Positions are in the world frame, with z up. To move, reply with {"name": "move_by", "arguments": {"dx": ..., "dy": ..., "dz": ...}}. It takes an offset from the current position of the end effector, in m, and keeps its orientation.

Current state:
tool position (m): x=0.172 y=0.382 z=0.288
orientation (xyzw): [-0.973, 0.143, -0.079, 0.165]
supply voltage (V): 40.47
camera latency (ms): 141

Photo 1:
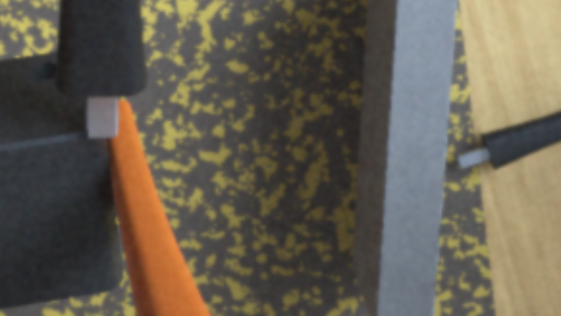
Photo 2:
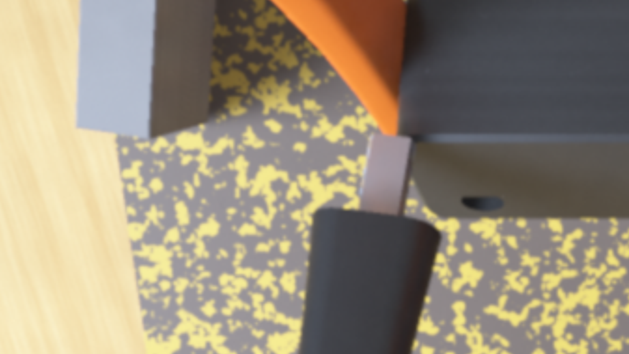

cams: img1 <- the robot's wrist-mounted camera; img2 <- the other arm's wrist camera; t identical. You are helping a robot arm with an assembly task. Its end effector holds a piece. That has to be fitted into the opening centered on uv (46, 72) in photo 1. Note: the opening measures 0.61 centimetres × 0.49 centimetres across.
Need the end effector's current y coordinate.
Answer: 0.382 m
